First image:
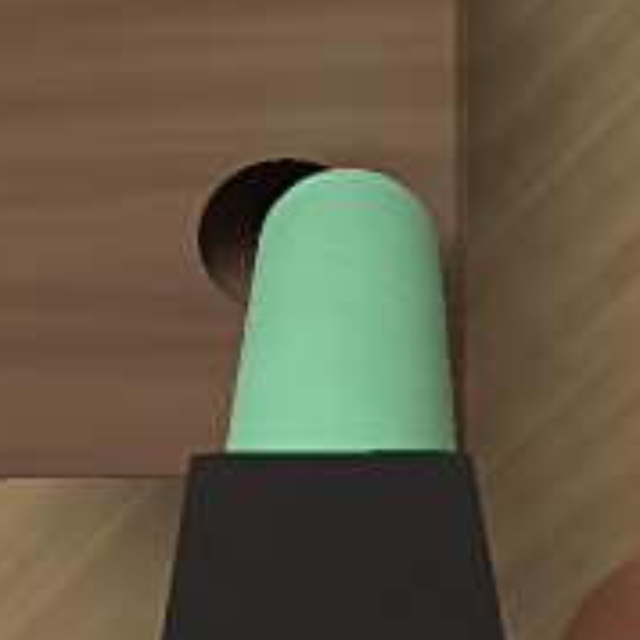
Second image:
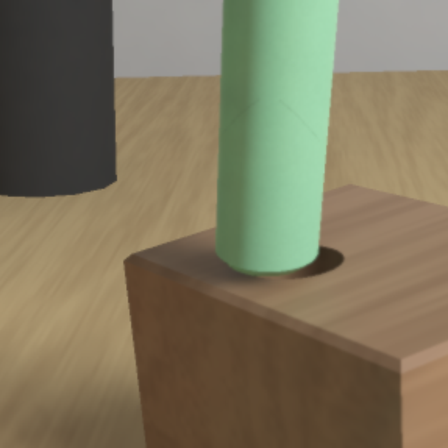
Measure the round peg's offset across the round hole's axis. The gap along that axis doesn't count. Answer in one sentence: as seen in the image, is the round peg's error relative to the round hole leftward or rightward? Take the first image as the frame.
Its error is rightward.
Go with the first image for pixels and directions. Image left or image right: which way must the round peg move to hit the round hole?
Image left
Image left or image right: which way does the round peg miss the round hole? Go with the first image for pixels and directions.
Image right
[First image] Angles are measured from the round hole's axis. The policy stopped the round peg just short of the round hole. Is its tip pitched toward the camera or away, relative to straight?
Its tip is pitched away from the camera.
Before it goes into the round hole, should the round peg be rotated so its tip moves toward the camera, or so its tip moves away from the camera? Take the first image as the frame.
It should be rotated so its tip moves toward the camera.
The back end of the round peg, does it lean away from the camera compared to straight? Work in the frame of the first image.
No
